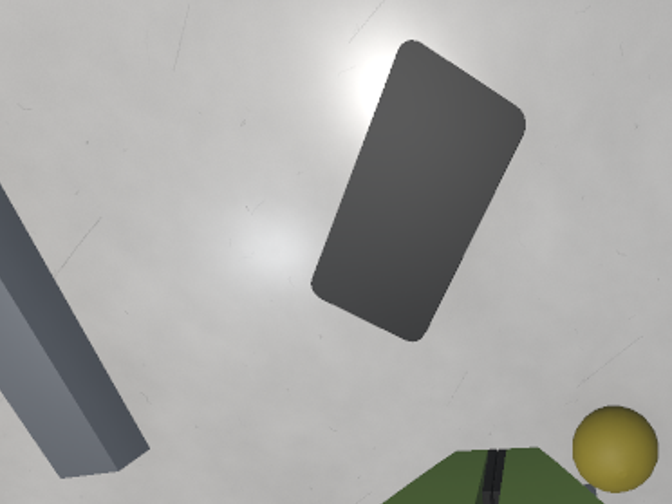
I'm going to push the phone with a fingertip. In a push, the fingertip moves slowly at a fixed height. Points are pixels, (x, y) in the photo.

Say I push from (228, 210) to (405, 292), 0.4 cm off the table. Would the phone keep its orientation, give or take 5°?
No
